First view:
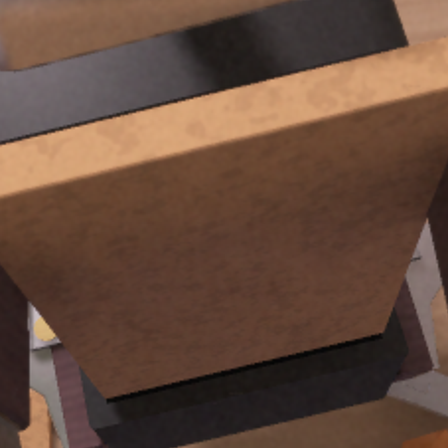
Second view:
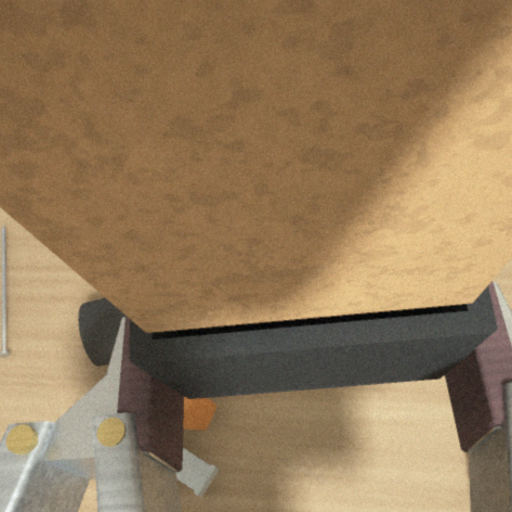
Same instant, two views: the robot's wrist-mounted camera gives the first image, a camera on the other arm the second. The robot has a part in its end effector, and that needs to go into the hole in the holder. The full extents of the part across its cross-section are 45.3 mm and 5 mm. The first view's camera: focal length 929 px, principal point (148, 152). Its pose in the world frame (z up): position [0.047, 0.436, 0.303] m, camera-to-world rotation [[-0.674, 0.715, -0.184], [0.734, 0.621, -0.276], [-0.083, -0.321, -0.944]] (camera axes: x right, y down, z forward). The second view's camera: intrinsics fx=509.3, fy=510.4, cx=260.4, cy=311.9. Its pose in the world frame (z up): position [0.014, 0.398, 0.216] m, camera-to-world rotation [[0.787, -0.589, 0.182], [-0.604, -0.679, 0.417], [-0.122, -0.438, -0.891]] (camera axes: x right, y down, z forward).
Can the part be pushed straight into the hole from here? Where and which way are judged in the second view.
Yes. It's lined up and straight, so slide it straight in.

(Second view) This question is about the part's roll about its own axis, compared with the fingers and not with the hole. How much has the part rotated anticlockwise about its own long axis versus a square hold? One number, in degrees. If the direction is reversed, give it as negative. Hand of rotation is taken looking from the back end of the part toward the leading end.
+8
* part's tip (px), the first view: (240, 350)
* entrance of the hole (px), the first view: (240, 355)
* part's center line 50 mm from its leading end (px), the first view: (225, 236)
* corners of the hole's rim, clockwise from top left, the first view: (100, 371), (372, 306), (382, 338), (106, 404)
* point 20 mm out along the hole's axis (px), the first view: (236, 320)
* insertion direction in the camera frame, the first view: [0.12, 0.44, 0.89]
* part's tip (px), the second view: (303, 301)
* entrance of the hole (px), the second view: (304, 308)
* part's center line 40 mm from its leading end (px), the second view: (287, 102)
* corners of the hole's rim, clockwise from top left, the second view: (152, 305), (461, 275), (468, 311), (151, 339)
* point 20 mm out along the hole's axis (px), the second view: (298, 249)
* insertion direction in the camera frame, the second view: [0.11, 0.31, 0.94]
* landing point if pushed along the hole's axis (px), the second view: (304, 308)
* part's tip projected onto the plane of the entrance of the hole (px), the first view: (240, 355)
